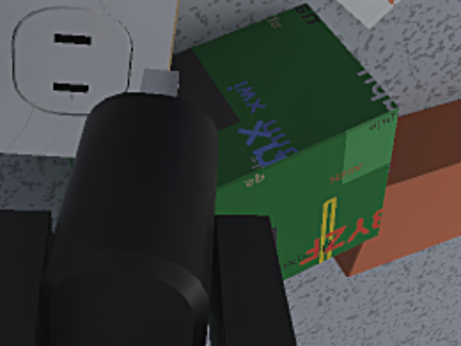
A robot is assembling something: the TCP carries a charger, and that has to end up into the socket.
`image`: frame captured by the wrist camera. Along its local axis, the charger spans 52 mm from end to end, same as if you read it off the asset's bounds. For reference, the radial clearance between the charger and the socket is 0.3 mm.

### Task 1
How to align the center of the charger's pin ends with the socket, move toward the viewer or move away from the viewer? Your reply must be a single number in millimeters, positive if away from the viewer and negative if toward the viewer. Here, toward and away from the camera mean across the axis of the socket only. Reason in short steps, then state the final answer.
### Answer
Tip at (160, 100), socket at (71, 64)
Gap along the axis ≈ 10.3 mm
Pushed straight in, it lands at (160, 62)
Its miss has a component of 6.9 px toward the viewer
Scale that way ≈ 3.83 px/mm
Offset = 6.9 / 3.83 = 1.8 mm
Answer: 1.8
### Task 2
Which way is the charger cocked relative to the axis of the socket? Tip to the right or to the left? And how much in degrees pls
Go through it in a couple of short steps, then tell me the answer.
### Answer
Tip at (160, 100)
30 mm back along its center line: (140, 221)
If it were straight, that would be at (160, 241)
The difference has a component of 22.0 px to the left
At about 6.59 px/mm, that's 22.0 / 6.59 = 3.3 mm
Its tail end leans asin(3.3 / 30) = 6° that way, so its tip points to the right
Answer: right, 6°
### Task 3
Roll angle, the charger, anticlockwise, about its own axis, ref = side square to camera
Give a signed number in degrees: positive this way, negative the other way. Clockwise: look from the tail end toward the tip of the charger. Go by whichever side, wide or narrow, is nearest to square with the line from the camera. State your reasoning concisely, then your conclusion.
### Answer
Across its tip, its midline runs from (143, 99) to (177, 102)
Square to the camera, that would run from (143, 97) to (177, 103)
So it's rolled about 5° anticlockwise
Answer: 5
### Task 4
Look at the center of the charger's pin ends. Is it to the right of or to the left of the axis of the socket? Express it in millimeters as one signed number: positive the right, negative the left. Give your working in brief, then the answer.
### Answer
Tip at (160, 100), socket at (71, 64)
Gap along the axis ≈ 10.3 mm
Pushed straight in, it lands at (160, 62)
Its miss has a component of 88.2 px to the right
Scale that way ≈ 5.2 px/mm
Offset = 88.2 / 5.2 = 17.0 mm
Answer: 17.0
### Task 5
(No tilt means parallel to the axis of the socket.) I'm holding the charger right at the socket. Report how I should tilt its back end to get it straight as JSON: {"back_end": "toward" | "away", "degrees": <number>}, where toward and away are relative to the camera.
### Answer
{"back_end": "away", "degrees": 8}
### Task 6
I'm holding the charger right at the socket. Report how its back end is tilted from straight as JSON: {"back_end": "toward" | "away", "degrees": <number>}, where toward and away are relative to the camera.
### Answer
{"back_end": "toward", "degrees": 8}
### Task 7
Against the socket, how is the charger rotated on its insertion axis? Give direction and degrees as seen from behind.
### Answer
Anticlockwise 3°
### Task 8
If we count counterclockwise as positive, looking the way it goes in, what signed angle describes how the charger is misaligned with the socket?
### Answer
3°
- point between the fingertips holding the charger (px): (132, 249)
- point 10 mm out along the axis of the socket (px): (67, 101)
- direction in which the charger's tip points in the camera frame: [0.10, -0.48, 0.87]
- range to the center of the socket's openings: 15.9 cm
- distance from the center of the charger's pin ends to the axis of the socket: 17.1 mm
